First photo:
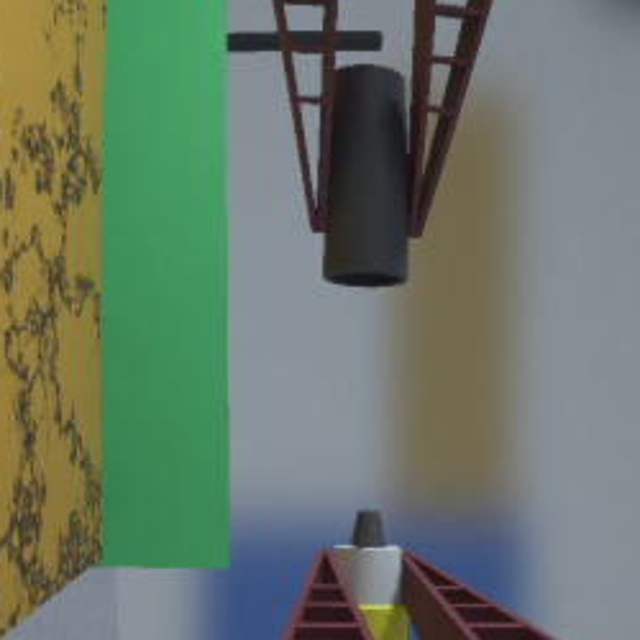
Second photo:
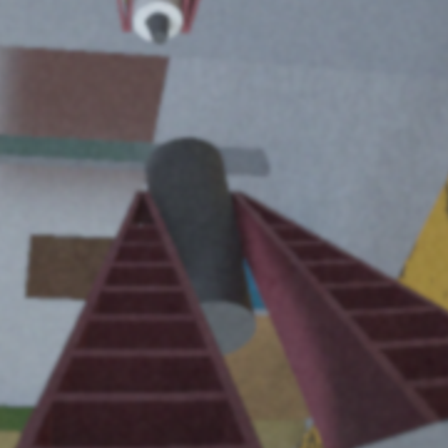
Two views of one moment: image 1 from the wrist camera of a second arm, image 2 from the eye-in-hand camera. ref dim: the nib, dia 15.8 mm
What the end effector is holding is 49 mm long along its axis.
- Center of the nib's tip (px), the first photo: (368, 510)
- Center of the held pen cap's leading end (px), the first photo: (365, 279)
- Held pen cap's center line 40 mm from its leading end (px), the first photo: (365, 114)
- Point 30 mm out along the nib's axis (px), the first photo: (371, 373)
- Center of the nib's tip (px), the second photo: (160, 38)
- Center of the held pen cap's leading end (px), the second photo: (184, 166)
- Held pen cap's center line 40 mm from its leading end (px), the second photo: (203, 297)
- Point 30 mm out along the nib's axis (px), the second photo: (169, 109)
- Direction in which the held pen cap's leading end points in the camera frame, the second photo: [0.02, -0.64, 0.77]
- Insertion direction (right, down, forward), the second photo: [0.02, -0.71, 0.71]
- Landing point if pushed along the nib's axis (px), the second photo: (165, 36)
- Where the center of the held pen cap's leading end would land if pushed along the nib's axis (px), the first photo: (362, 510)
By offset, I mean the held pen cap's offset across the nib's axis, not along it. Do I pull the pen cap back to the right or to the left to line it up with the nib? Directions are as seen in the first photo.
right
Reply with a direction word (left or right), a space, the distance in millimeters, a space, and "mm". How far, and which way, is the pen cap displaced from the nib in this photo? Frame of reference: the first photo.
left 1.3 mm
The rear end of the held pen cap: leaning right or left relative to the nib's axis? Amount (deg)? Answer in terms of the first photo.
Right, 0.9°
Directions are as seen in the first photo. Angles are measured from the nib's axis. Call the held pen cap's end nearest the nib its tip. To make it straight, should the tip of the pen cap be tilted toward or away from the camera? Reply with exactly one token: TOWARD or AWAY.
TOWARD
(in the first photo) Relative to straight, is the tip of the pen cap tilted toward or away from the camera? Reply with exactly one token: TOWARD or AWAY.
AWAY
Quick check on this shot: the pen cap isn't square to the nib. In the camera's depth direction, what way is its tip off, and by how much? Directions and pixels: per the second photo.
Away from the camera, 5.0°
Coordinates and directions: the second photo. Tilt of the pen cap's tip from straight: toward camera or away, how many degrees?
Away, 5.0°
